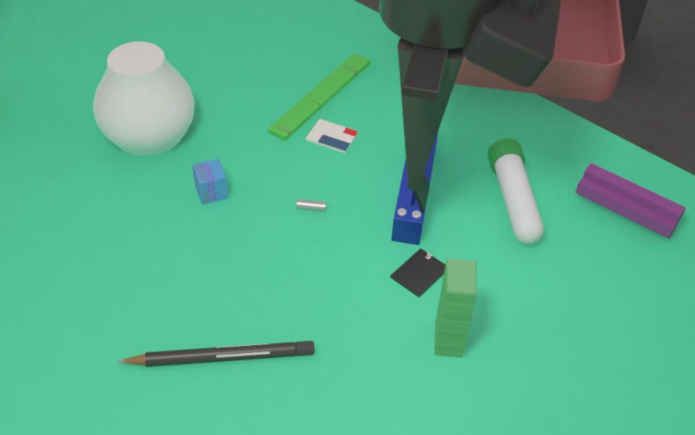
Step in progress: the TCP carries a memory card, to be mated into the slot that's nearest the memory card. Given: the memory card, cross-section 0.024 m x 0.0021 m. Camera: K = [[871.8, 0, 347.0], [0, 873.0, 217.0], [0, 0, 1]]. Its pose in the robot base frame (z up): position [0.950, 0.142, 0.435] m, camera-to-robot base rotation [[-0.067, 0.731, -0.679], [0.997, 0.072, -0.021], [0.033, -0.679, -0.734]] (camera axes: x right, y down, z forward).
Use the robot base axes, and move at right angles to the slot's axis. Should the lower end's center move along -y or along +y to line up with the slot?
-y
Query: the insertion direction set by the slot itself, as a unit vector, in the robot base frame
[0.00, 0.00, -1.00]
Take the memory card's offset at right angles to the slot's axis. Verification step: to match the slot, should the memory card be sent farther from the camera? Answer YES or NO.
YES
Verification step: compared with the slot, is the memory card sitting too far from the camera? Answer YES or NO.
NO
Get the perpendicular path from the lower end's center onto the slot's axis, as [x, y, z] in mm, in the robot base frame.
[-10.1, -6.8, 0.0]
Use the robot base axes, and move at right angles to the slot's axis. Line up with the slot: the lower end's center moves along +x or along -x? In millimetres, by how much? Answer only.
-x, 10 mm
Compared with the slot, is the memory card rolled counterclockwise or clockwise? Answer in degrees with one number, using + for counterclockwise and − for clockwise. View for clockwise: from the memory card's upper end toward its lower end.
-2
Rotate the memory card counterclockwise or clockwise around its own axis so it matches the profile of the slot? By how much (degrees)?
counterclockwise, 2°
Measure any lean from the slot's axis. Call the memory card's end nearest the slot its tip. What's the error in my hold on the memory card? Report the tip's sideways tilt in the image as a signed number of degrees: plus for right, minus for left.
21°
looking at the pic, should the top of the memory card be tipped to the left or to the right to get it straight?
right
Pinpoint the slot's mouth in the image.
(415, 192)
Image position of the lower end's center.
(425, 199)
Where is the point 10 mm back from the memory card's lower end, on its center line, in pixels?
(421, 188)
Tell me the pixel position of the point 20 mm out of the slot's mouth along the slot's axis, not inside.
(417, 170)
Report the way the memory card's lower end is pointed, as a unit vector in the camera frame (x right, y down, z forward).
[0.32, 0.69, 0.65]
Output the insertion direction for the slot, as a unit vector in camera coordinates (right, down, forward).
[-0.03, 0.68, 0.73]
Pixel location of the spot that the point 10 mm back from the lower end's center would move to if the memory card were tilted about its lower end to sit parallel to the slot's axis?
(427, 188)
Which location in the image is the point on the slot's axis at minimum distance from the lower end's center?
(415, 187)
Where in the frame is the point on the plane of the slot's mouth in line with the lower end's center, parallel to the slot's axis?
(425, 203)
